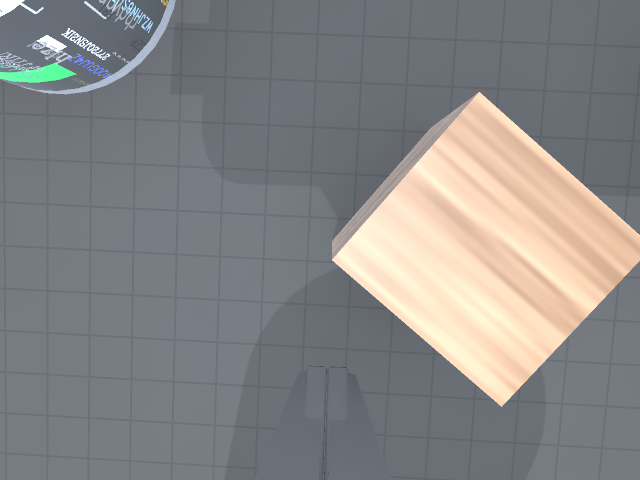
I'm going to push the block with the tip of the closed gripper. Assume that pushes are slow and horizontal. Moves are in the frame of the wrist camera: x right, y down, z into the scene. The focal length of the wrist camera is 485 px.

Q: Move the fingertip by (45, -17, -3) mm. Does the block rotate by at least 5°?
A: Yes
